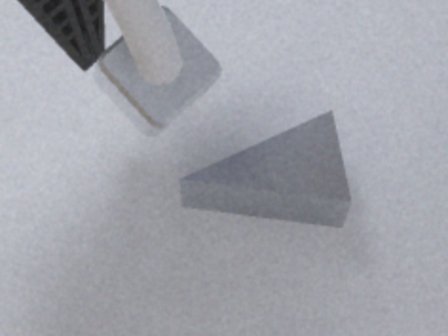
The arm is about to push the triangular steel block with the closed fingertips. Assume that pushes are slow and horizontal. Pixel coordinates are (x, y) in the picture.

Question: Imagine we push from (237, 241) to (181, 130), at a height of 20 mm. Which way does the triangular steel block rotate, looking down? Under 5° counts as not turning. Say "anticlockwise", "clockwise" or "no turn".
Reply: clockwise

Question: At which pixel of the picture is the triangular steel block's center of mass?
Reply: (285, 177)
